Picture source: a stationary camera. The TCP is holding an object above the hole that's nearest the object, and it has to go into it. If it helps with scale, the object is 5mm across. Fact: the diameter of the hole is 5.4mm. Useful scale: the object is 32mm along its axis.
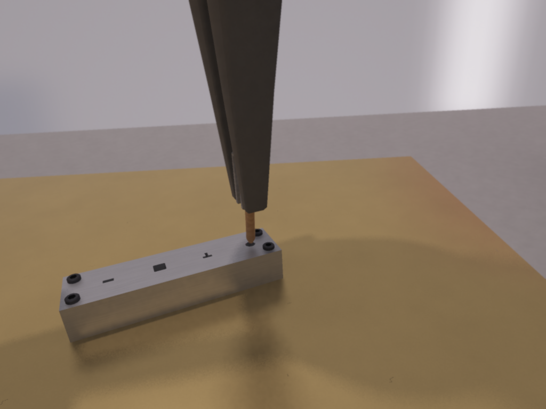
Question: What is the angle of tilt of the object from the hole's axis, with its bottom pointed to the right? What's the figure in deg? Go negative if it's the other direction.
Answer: -2
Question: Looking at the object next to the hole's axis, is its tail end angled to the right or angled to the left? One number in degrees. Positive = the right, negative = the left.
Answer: 2
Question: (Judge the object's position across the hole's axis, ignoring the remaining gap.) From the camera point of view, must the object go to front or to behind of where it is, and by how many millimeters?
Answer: To behind, 1.9 mm
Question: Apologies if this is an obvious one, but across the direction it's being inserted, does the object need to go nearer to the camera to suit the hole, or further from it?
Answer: further
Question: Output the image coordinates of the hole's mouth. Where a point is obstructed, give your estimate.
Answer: [250, 243]
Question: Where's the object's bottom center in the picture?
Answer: [250, 242]
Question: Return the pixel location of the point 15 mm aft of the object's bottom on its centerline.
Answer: [250, 220]
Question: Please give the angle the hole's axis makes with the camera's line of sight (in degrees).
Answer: 60 degrees
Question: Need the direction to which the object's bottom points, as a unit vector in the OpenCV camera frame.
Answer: [-0.01, 0.83, 0.56]
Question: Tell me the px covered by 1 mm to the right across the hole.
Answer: 1.8
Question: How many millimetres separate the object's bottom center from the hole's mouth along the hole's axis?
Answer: 2.2 mm
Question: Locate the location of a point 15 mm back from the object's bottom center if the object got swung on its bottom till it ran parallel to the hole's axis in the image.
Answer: [248, 218]
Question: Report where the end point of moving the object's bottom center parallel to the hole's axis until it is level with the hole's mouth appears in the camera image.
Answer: [251, 245]
